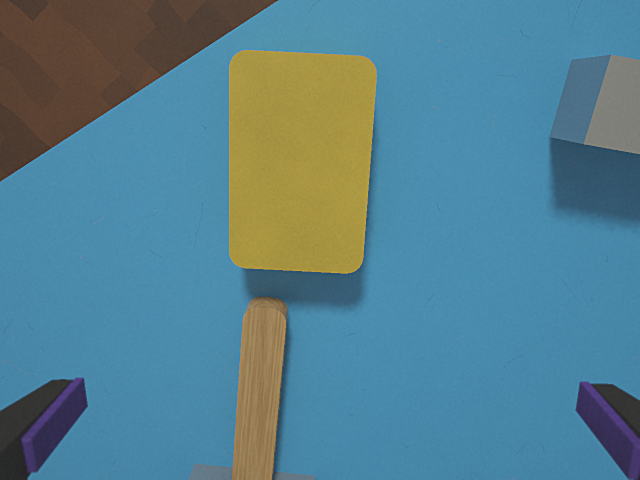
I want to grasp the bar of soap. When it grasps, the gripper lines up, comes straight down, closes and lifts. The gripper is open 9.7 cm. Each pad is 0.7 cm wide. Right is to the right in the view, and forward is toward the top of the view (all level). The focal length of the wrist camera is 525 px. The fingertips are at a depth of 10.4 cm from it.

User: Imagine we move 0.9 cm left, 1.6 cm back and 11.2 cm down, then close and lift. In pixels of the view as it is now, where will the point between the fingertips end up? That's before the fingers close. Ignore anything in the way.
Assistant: (307, 276)

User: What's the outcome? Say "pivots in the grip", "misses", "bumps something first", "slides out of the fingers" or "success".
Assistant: misses
